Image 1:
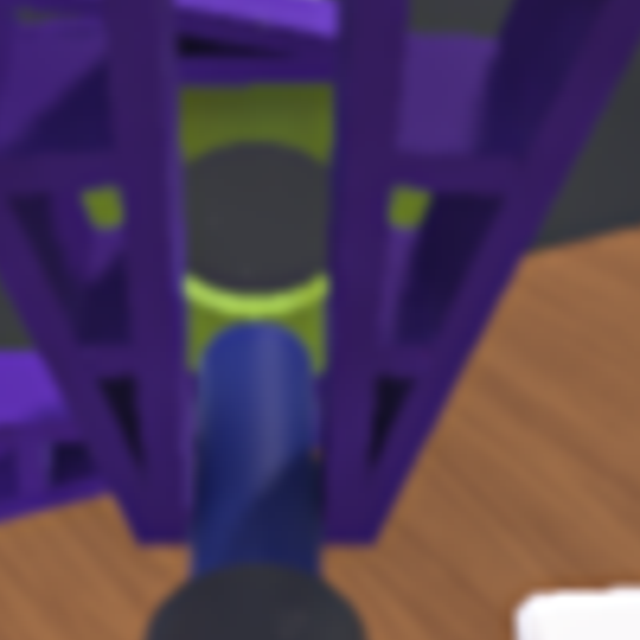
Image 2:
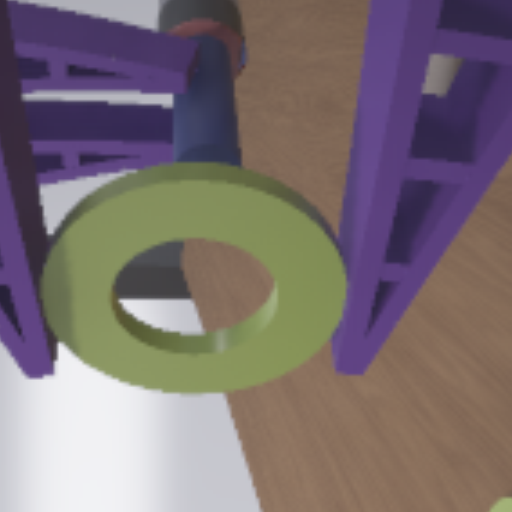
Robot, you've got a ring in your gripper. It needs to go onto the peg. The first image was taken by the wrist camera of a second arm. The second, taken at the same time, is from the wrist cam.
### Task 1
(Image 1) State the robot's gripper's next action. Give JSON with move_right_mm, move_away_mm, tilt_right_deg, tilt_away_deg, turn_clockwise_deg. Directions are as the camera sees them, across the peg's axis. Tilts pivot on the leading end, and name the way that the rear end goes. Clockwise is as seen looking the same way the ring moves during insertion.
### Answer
{"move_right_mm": 0.0, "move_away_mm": 2.6, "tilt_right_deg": 0, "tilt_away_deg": 0, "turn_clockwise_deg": 0}

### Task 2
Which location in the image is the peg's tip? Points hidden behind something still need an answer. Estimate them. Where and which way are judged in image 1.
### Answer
x=256, y=369

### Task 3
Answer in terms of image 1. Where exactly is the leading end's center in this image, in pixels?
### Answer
x=255, y=230

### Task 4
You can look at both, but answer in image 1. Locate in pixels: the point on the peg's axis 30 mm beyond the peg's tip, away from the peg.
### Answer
x=256, y=237

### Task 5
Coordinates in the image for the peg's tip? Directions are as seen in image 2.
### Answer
x=207, y=171

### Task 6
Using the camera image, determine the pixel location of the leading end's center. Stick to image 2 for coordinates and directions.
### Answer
x=193, y=279

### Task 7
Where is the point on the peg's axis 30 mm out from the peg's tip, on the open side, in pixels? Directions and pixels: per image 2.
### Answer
x=213, y=296

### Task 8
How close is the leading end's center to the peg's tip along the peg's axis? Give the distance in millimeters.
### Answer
26.4 mm

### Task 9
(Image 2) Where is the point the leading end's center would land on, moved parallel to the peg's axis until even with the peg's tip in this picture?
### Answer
x=190, y=171

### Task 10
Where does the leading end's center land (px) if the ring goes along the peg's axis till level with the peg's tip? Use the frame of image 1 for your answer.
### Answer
x=255, y=346
